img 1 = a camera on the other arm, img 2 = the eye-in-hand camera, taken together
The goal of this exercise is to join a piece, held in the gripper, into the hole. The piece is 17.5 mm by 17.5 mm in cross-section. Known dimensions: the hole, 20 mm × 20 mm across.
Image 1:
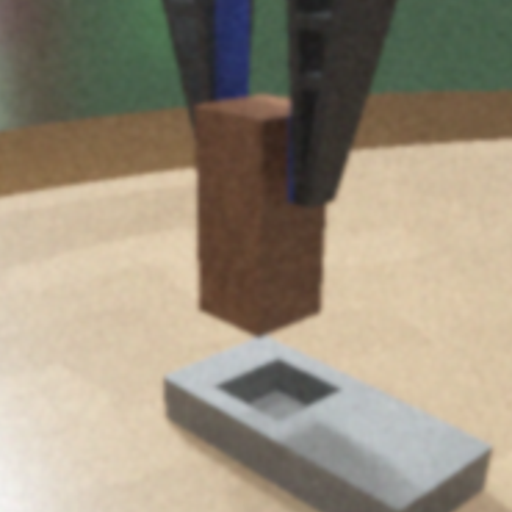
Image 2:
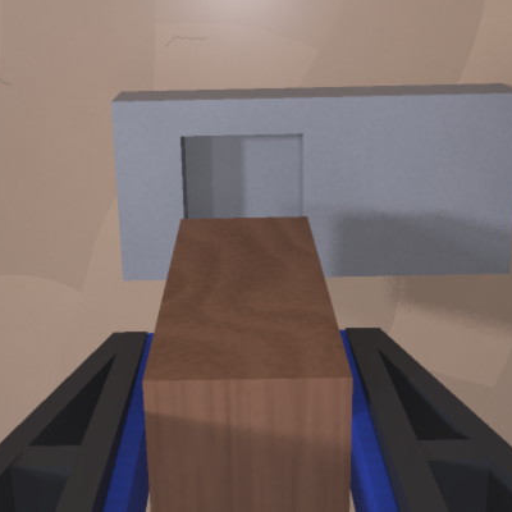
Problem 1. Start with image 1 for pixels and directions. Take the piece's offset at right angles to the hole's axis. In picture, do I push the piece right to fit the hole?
Yes

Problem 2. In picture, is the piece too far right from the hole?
No

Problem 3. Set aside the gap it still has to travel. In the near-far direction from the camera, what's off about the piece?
It's too near the camera.

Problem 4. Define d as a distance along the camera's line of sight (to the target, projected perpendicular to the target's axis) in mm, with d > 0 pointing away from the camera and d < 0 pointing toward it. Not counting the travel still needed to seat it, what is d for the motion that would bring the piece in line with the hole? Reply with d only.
4.4
